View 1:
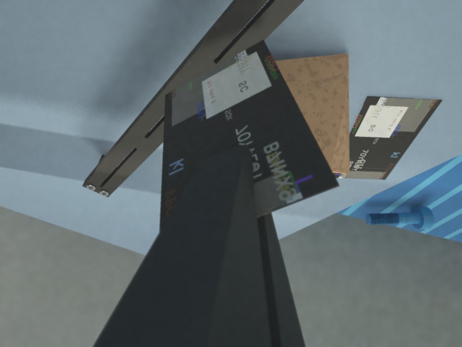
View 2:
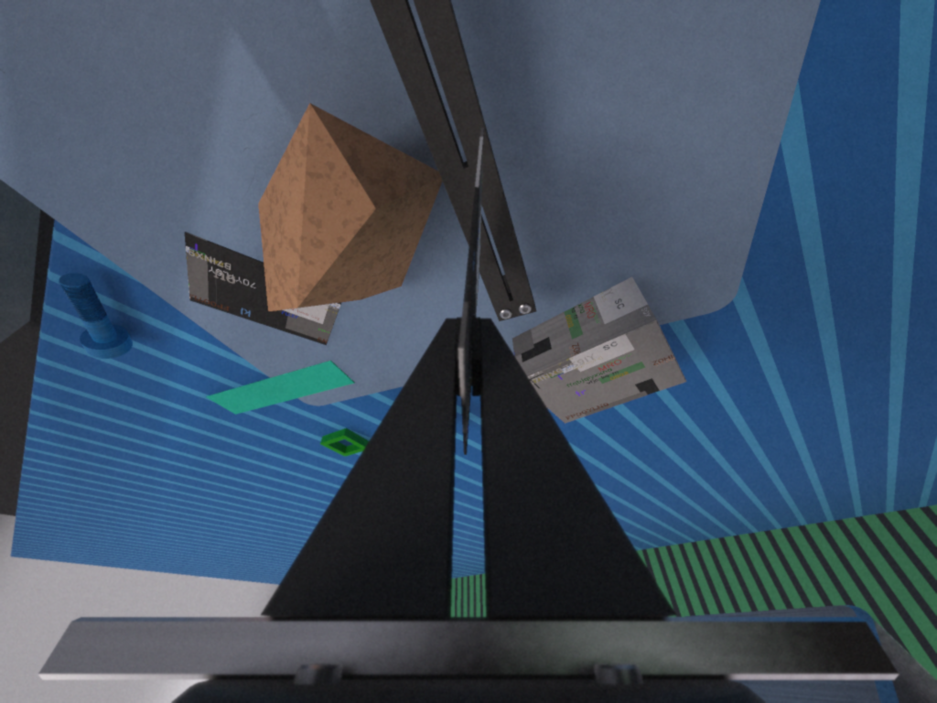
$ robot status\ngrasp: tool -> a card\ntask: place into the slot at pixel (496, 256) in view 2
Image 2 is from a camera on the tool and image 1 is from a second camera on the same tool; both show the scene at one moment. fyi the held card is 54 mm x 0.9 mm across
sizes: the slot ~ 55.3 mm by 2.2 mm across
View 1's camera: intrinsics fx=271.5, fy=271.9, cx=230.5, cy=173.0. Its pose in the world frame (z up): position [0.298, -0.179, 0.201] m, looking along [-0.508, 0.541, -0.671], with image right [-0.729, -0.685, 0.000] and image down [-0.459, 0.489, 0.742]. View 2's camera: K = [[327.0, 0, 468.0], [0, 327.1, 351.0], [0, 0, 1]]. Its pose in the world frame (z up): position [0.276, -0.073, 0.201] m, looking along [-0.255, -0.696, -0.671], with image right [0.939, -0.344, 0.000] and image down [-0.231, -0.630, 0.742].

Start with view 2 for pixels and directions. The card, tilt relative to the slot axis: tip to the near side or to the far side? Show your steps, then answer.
If it were straight, the card would be seen about 24° from end-on
It's seen about 31° from end-on
Its tail end leans 31 - 24 = 7° to the far side, so its tip points to the near side
Answer: near side
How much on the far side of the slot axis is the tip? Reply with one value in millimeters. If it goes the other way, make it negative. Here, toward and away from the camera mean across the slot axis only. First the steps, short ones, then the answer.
View 2: tip at x=480, y=207, slot at x=496, y=256
View 1: tip at x=212, y=69, slot at x=254, y=18
Let g be the gap along the axis, d the offset away from view 2's camera, and s the offset to the right in view 2
s ≈ -5.0 mm
In view 2 it looks -18.6 mm out along the axis: 0.53 g + 0.85 d + 0.03 s = -18.6
In view 1 it looks -23.7 mm across the axis (right is positive): 0.94 d - 0.34 s = -23.7
Solving: g = 8.5 mm, d = -27.0 mm
Answer: -27.0
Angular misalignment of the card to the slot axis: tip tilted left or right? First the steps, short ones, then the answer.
Tip at x=480, y=207
50 mm back along its center line: x=472, y=303
If it were straight, that would be at x=484, y=288
The difference has a component of 13.9 px left
At about 3.49 px/mm, that's 13.9 / 3.49 = 4.0 mm
Its tail end leans asin(4.0 / 50) = 5° that way, so its tip points right
Answer: right
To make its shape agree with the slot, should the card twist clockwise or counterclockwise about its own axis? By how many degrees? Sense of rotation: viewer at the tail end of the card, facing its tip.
20° counterclockwise
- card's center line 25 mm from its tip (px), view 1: x=217, y=98
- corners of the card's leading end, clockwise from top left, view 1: x=167, y=93, x=260, y=40, x=261, y=42, x=168, y=94
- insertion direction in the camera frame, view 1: [0.00, -0.74, 0.67]
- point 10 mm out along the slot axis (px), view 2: x=497, y=269
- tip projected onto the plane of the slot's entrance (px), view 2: x=479, y=198
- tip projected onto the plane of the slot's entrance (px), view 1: x=213, y=60
